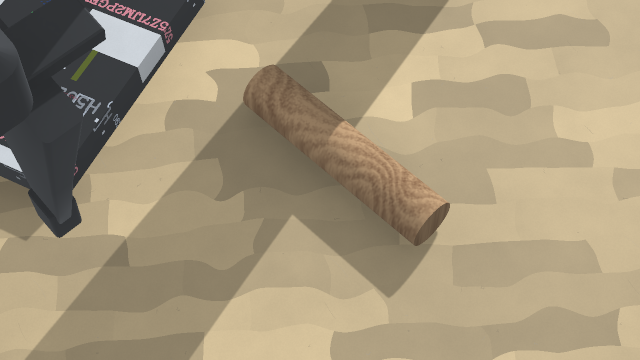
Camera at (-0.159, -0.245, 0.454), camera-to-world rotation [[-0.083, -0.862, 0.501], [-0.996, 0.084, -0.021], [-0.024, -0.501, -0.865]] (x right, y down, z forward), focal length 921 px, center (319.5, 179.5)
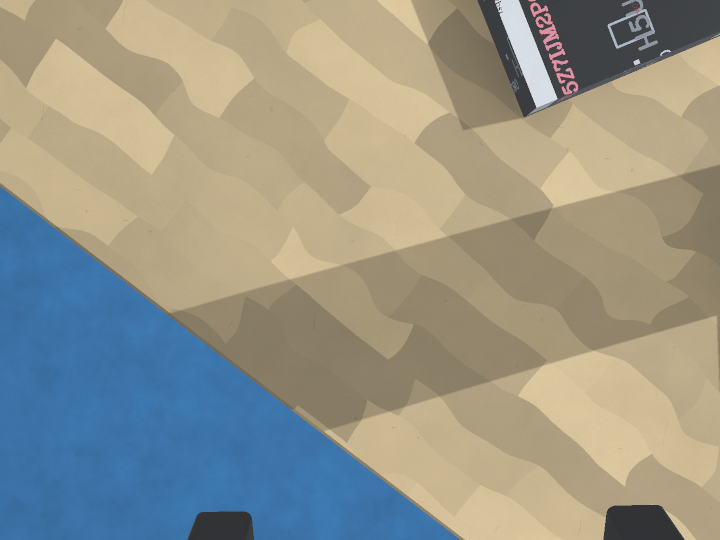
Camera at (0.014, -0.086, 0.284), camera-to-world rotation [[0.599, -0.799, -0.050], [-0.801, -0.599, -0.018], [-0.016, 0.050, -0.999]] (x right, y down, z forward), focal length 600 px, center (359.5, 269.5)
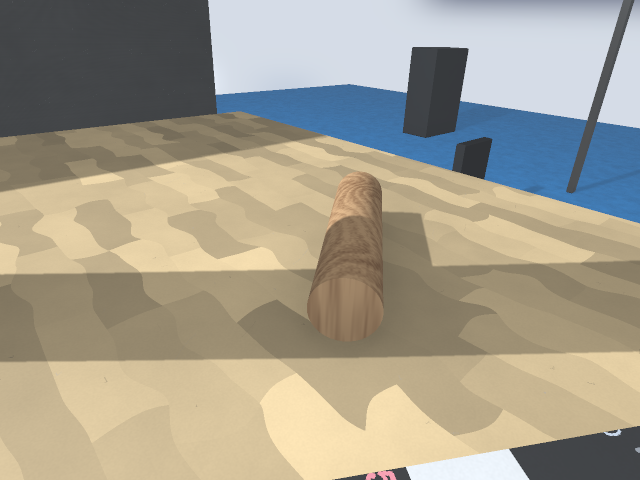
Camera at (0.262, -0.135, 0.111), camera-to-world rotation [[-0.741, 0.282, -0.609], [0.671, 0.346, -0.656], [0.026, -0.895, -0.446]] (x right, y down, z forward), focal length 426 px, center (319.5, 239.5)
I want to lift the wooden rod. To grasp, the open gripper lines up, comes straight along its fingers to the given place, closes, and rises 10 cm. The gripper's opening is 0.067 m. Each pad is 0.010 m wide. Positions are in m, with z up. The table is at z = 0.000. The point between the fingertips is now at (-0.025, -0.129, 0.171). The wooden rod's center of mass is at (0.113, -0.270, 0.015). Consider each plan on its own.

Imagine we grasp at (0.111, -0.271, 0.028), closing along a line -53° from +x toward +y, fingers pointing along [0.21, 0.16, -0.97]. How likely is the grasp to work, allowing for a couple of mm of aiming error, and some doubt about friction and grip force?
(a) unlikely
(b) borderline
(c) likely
a

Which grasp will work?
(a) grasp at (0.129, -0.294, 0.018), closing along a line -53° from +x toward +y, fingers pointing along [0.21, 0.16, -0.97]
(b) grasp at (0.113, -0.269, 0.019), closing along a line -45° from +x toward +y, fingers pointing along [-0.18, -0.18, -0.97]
(b)

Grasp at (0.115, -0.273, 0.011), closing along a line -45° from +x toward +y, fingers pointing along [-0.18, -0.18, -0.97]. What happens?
It's held firmly, and lifts cleanly.

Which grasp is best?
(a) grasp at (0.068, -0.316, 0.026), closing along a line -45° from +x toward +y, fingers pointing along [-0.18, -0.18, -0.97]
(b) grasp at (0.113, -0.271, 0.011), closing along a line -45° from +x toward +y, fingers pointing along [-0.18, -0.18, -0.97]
(b)

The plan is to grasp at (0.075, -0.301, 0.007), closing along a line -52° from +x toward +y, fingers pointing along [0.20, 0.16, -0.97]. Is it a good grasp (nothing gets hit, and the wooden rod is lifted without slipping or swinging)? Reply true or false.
true
